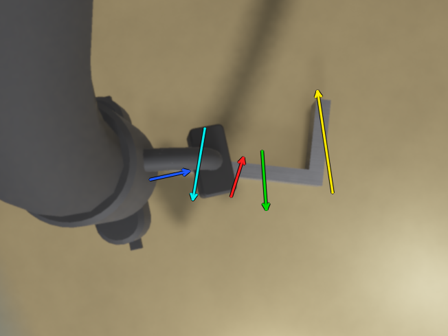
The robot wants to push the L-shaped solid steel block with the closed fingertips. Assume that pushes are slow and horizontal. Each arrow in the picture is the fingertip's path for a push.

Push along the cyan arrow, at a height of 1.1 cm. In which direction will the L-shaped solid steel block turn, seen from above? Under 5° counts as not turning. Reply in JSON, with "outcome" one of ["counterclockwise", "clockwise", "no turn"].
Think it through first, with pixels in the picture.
The push goes from (204, 128) to (192, 199).
In the picture, it goes mostly down.
The center of mass is at (262, 160).
The push's line passes left of the center of mass.
Pushing down, left of the center of mass, turns it counterclockwise.
Answer: {"outcome": "counterclockwise"}
